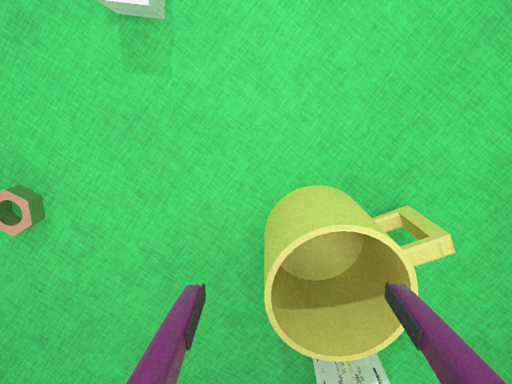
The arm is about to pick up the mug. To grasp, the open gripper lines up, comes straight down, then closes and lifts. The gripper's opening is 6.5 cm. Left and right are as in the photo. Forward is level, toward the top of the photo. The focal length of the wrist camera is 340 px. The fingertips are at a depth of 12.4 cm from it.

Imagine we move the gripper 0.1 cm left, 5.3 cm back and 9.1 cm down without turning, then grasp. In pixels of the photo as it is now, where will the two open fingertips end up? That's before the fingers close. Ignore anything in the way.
(230, 291) and (329, 291)

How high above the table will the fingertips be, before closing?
5.4 cm

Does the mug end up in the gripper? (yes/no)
yes
